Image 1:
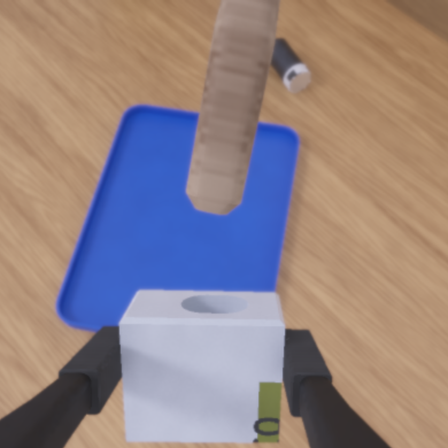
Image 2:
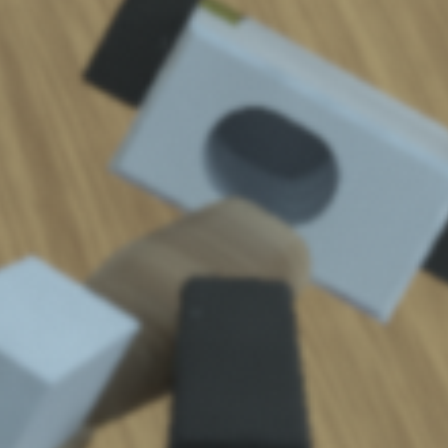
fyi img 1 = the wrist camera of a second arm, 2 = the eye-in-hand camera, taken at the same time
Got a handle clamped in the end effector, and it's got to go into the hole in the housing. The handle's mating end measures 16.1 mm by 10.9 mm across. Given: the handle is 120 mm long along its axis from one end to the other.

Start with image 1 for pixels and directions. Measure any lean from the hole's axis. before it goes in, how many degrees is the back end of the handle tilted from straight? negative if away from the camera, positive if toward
+1.7°

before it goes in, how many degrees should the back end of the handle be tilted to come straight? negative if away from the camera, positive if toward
-1.7°

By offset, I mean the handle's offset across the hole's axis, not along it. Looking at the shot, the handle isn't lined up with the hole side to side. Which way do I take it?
Right

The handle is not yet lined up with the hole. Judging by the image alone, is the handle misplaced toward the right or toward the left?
Toward the left

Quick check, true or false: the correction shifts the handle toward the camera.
True

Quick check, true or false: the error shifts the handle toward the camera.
False

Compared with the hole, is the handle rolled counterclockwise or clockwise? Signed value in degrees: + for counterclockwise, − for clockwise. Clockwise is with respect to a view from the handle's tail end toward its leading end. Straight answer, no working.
-0.6

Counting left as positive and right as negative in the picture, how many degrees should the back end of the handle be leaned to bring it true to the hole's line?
10.5°

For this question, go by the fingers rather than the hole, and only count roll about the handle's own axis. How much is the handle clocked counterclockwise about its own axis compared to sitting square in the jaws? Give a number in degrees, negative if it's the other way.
-27.3
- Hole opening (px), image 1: (214, 303)
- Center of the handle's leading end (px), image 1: (211, 210)
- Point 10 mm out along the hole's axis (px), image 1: (215, 271)
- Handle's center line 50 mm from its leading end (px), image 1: (247, 22)
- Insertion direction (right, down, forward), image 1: [-0.03, 0.95, 0.31]
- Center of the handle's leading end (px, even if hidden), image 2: (255, 249)
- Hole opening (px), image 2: (270, 166)
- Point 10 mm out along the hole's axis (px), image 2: (269, 181)
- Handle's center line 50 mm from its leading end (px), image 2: (163, 313)
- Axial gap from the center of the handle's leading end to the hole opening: 26.9 mm
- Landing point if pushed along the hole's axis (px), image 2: (261, 203)
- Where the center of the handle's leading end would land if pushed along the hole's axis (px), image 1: (210, 297)
